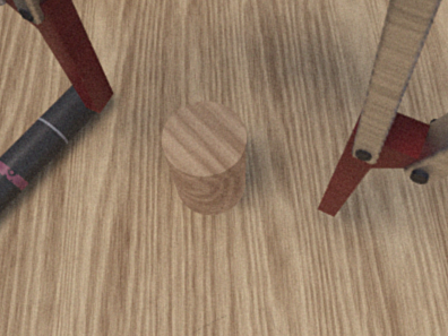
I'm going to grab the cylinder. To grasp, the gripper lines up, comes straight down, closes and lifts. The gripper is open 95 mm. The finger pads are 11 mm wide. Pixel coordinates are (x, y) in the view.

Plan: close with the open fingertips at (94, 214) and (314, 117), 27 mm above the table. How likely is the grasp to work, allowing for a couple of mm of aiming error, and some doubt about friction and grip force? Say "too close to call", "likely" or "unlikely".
likely
